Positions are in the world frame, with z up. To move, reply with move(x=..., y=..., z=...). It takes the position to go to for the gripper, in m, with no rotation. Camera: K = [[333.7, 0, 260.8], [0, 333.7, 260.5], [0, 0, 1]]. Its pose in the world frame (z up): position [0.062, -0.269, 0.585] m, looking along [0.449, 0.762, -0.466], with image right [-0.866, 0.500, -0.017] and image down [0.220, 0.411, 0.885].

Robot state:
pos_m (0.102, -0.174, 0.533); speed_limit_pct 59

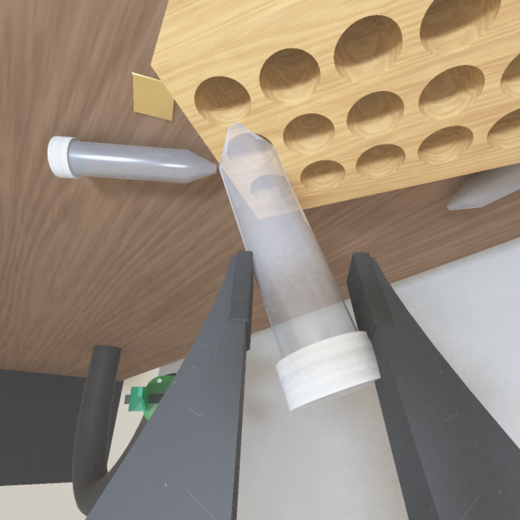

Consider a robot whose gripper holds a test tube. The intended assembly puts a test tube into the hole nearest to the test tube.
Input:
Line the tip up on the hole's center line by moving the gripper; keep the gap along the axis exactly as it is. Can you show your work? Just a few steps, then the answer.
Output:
Now at (0.102, -0.174, 0.533)
Move by (0.007, -0.001, 0.000)
x: 0.102 + 0.007 = 0.109
y: -0.174 - 0.001 = -0.175
z: 0.533 + 0.000 = 0.533
Answer: move(x=0.109, y=-0.175, z=0.533)

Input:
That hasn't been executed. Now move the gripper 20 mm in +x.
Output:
move(x=0.122, y=-0.174, z=0.533)
